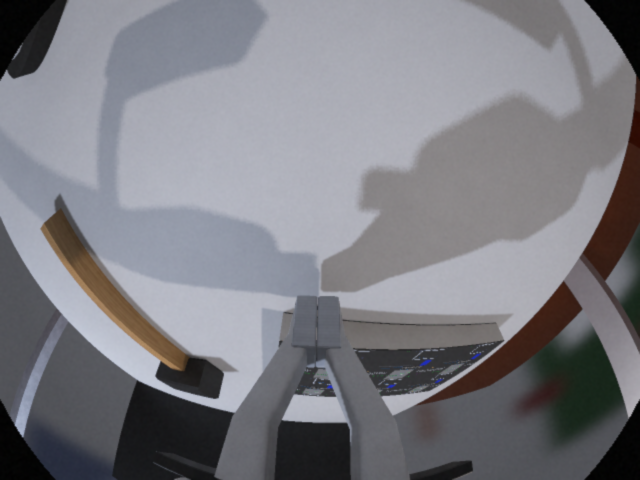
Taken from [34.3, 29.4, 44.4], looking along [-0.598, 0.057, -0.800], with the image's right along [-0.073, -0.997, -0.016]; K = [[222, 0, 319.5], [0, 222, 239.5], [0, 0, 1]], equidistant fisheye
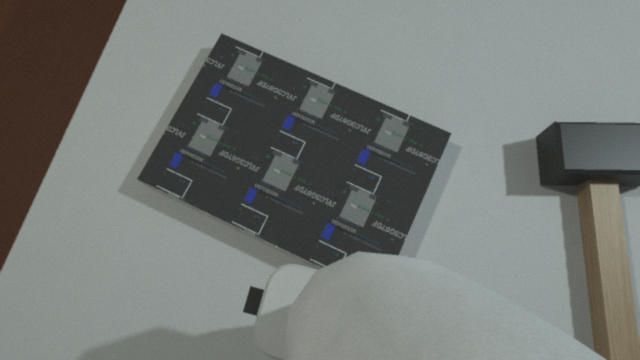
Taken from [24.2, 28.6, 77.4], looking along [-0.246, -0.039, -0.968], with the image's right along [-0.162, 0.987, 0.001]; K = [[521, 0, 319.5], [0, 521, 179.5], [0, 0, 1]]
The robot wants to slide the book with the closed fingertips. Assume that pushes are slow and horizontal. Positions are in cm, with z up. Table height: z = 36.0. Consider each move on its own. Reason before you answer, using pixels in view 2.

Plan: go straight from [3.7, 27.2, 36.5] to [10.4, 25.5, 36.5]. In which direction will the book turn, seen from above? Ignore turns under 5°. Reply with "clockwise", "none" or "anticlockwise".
Center of mass: [296, 160]
Path: [342, 69] to [310, 138]
Looking along the push, its line passes 0.2 cm left of the center of mass.
That leaves almost no lever to turn it.
Answer: none

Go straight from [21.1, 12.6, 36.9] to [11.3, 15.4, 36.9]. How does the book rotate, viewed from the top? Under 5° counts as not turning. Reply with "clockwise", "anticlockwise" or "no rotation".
Center of mass: [296, 160]
Path: [123, 239] to [187, 128]
Looking along the push, its line passes 9.4 cm left of the center of mass.
Pushing on the left turns it clockwise.
Answer: clockwise

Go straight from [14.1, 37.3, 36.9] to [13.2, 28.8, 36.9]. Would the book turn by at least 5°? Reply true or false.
Center of mass: [296, 160]
Path: [447, 202] to [343, 175]
Looking along the push, its line passes 0.2 cm left of the center of mass.
That leaves almost no lever to turn it.
Answer: false
